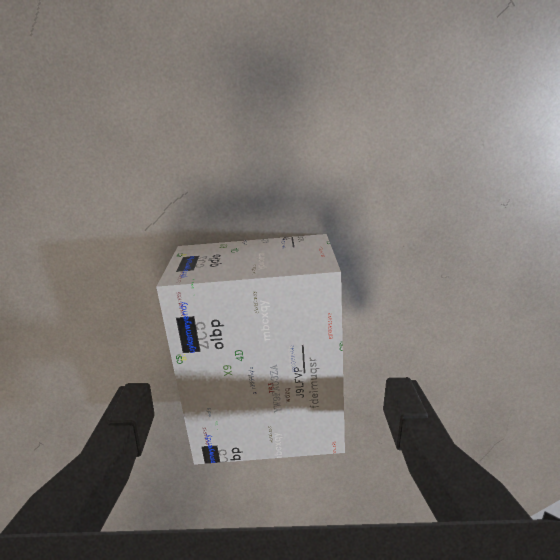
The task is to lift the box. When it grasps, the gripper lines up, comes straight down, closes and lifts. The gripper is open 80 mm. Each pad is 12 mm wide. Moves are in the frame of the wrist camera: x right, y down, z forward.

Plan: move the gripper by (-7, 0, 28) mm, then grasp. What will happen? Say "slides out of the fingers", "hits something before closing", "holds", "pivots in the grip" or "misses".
holds

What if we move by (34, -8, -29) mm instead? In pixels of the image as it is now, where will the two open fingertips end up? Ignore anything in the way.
(244, 399) and (528, 393)

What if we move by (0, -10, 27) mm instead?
(172, 357) and (368, 353)
